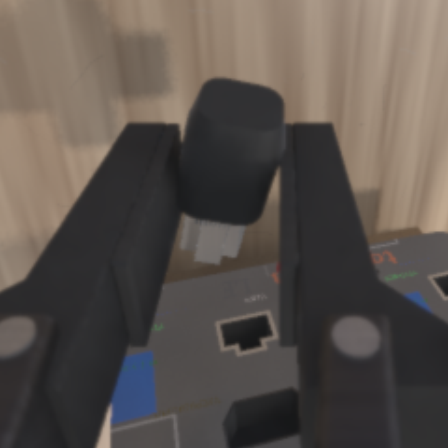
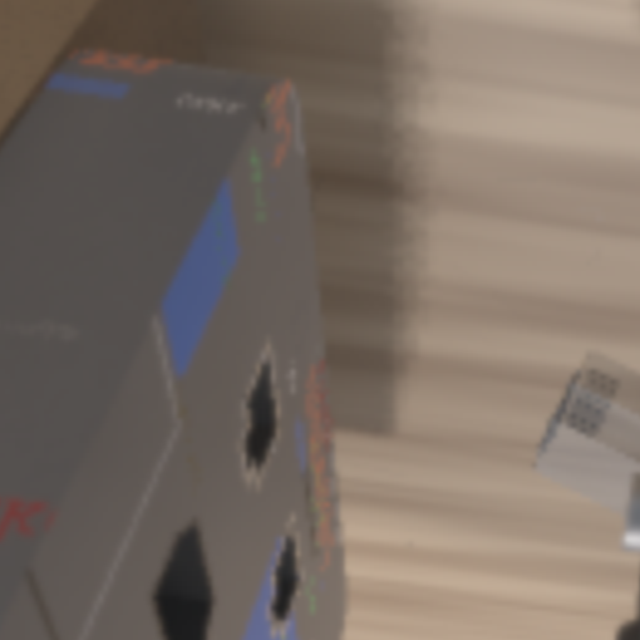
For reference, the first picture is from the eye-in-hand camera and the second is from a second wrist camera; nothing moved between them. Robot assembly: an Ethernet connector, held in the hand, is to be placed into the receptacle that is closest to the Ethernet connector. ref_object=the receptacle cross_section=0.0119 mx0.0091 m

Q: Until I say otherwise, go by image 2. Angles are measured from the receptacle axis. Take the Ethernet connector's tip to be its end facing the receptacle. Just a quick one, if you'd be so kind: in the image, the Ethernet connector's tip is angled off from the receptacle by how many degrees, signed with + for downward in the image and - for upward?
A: -18.6°
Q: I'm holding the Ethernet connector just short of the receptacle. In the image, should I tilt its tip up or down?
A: Down
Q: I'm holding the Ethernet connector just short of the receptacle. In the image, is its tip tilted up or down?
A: Up
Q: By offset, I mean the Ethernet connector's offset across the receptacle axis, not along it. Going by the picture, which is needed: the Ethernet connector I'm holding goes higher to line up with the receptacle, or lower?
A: lower
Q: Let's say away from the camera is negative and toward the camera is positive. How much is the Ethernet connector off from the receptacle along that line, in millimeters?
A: +4.9 mm
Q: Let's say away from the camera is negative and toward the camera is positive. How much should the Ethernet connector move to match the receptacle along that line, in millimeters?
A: -4.9 mm
